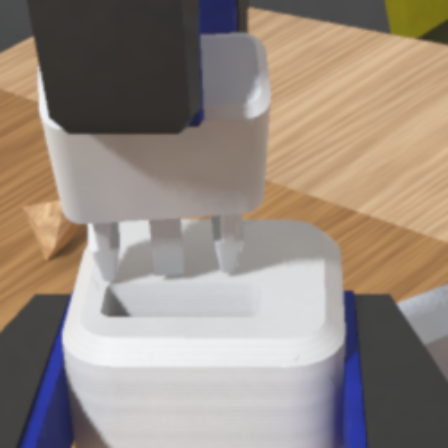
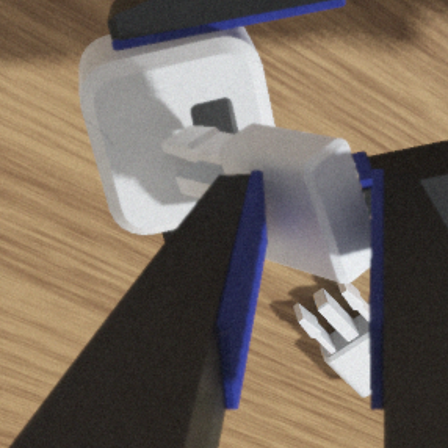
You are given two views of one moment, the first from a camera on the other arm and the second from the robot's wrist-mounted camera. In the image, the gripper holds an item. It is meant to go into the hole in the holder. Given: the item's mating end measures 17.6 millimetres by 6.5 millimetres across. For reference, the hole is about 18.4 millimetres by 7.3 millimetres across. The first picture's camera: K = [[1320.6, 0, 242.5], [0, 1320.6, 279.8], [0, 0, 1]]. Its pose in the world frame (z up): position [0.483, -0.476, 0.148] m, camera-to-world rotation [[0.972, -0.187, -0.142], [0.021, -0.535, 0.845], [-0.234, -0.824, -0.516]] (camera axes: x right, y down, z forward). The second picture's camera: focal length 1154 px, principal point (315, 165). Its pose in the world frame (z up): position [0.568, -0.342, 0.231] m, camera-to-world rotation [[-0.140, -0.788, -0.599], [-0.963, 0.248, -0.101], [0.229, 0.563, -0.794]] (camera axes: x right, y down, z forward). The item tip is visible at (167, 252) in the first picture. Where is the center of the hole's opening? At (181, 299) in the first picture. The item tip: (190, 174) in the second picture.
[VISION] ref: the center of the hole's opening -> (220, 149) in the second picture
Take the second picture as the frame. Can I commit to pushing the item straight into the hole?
No. Tilt the item's tail end 33.1° to the left and 2.1° away from the viewer, pivoting on its tip. Turn it 6.8° clockwise, as seen from its tail end. Shift the item 6 mm to the right and 2 mm toward the viewer. Then slide it straight in.

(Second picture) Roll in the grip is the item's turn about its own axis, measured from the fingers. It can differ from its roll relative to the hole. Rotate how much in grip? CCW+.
-20.5°

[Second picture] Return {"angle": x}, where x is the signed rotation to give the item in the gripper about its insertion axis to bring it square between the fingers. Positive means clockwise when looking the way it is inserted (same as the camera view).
{"angle": 20.5}
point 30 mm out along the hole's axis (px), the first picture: (168, 59)
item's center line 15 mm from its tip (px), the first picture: (163, 192)
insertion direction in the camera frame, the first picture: [0.02, 0.85, 0.53]
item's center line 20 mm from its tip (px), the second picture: (267, 193)
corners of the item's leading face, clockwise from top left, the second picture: (160, 143), (189, 124), (219, 204), (191, 223)
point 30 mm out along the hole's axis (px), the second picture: (245, 224)
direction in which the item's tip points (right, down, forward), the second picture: [-0.68, -0.14, 0.72]
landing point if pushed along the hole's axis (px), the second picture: (189, 168)
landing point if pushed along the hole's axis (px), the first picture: (169, 272)

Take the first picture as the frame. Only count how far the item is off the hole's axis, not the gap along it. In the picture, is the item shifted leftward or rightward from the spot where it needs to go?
It's shifted leftward.

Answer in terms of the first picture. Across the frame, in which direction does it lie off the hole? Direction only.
left
